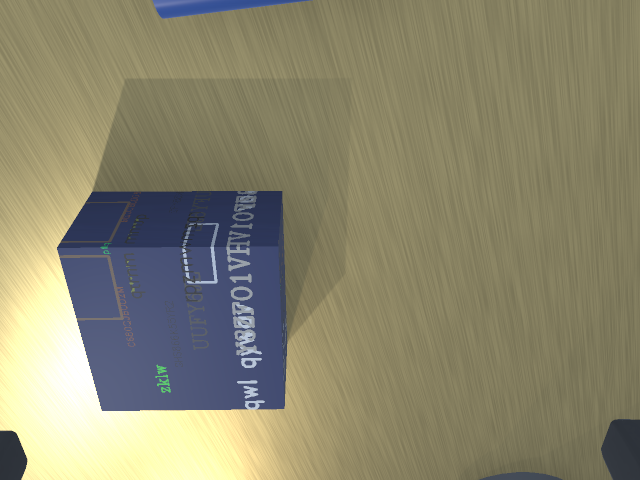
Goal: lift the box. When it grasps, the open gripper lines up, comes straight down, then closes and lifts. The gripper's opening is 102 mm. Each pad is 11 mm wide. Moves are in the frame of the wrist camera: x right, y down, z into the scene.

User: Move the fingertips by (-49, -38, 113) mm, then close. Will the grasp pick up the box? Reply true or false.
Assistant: true
